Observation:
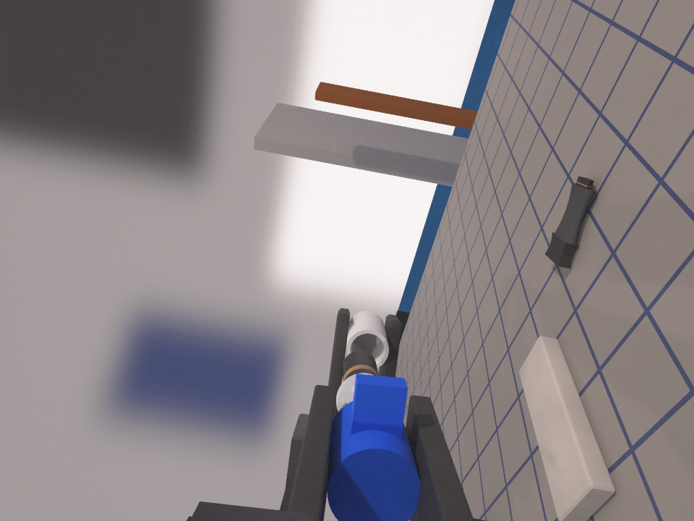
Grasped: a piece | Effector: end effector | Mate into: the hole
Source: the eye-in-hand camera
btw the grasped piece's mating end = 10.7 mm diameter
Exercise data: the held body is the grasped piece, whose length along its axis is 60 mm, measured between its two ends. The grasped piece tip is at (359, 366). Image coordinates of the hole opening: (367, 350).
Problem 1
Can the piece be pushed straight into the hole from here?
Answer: Not yet. Swing the piece's rear end 2° left, pivoting on its tip. Move the piece 3 mm right and 2 mm away from the camera. Then slide it straight in.
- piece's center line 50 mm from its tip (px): (370, 460)
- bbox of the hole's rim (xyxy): [350, 333, 384, 366]
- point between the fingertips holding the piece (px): (368, 424)
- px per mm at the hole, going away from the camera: 2.7
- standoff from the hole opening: 21 mm
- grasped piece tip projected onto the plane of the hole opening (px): (359, 344)
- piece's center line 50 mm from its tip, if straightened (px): (360, 459)
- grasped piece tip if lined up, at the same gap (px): (369, 372)
